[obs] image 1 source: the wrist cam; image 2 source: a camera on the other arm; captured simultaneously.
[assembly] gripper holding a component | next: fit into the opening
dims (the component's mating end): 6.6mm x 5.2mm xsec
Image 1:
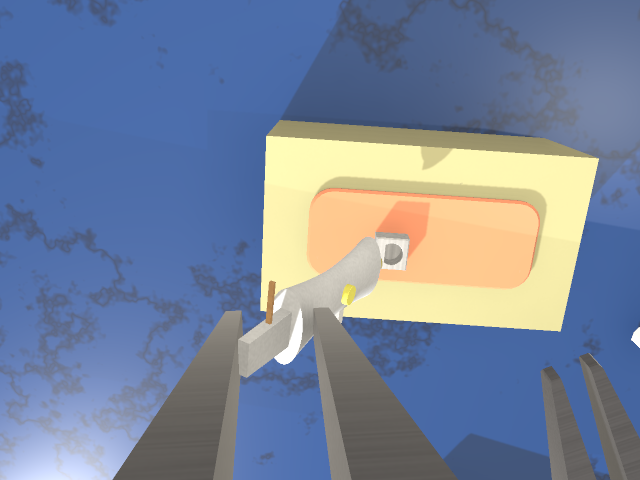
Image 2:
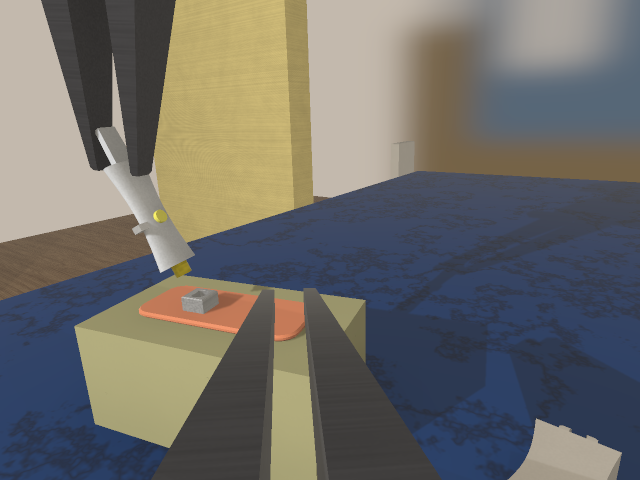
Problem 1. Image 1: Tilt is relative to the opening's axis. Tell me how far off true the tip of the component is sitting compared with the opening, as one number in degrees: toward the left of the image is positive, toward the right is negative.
-25.7°
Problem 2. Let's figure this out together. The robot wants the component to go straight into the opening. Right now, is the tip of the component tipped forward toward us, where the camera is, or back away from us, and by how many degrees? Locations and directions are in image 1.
Back away from us, 8.6 degrees.
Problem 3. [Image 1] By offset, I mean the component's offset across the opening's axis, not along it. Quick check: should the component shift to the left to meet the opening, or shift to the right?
It should shift to the right.
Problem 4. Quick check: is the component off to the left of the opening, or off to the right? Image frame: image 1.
It's off to the left.
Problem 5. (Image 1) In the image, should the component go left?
No
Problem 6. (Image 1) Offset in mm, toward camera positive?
2.0 mm
